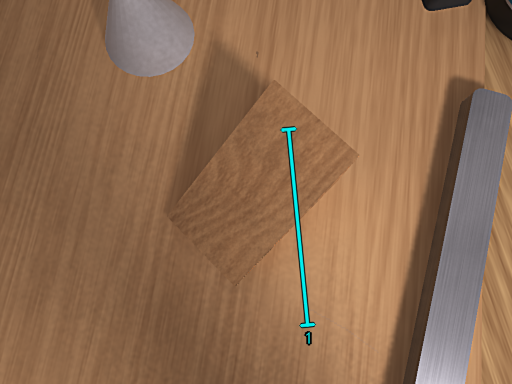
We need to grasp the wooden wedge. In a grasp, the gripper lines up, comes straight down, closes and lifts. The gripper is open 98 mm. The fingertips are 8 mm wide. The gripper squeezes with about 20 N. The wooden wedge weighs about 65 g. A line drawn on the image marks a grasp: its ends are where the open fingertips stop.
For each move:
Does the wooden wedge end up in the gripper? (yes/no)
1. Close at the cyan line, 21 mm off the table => no
